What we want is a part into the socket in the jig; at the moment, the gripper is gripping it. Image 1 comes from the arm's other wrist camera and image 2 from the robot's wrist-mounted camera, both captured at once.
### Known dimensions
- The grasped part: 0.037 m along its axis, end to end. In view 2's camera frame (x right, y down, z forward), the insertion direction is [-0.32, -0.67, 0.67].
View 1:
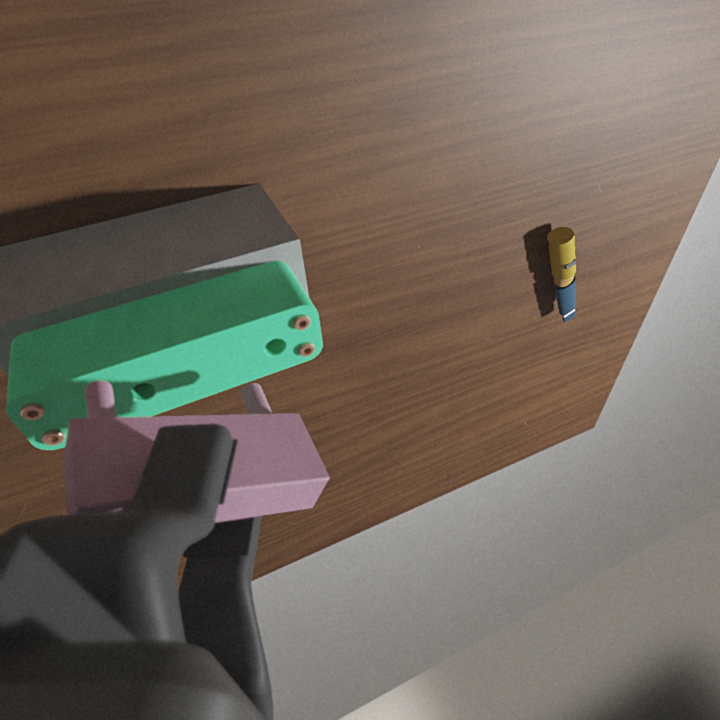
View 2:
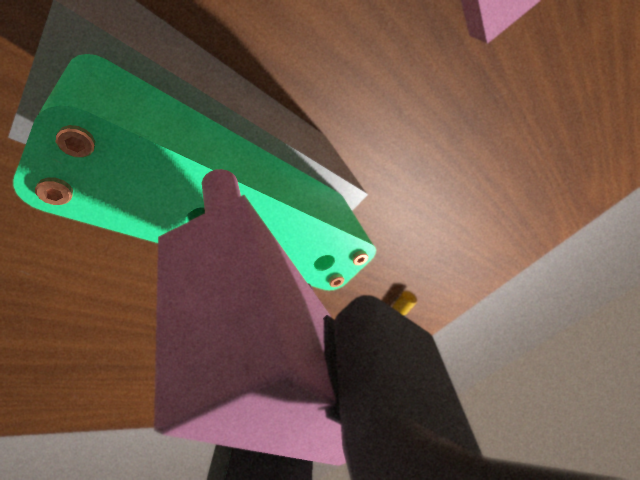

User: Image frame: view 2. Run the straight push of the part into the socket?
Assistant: No. Roll the part 29 degrees counterclockwise, as seen from its back end. Shift the part 0.0009 m right and 0.0109 m farther from the camera. Then push it straight in.

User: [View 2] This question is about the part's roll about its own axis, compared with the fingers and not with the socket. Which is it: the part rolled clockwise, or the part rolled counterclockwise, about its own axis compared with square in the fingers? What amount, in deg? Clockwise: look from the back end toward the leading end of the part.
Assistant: Clockwise, 29 degrees

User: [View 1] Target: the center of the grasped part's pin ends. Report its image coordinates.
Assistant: (180, 388)

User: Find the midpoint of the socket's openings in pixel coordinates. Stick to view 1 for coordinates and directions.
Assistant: (211, 369)

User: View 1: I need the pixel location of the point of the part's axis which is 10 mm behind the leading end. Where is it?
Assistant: (188, 416)

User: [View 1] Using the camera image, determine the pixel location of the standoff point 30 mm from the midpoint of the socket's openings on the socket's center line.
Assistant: (238, 446)

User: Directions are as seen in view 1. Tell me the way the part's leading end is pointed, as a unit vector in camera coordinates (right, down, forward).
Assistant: [-0.43, -0.63, 0.65]

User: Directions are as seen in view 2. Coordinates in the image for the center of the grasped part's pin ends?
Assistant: (268, 246)

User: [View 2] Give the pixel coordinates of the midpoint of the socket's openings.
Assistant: (272, 244)

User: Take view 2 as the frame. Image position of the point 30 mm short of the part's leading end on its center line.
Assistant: (309, 388)

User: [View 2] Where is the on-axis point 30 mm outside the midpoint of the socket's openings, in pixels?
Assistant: (306, 350)

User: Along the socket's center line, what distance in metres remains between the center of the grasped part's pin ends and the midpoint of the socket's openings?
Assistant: 0.0105 m

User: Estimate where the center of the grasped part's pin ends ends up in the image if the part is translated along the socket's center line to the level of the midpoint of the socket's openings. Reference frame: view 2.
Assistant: (258, 214)

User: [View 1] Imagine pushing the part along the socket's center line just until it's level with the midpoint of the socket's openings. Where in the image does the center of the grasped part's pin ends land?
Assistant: (174, 362)

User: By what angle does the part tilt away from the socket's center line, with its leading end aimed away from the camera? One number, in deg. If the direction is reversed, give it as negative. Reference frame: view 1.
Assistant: -2

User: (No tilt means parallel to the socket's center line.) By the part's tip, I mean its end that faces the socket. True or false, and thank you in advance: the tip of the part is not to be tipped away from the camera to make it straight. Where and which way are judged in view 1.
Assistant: False
